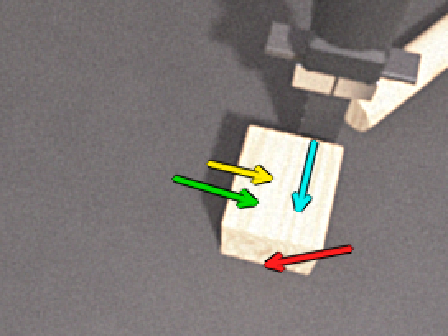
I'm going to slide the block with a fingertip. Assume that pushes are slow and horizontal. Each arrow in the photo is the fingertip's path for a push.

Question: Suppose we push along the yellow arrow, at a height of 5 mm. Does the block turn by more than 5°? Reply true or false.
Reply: true
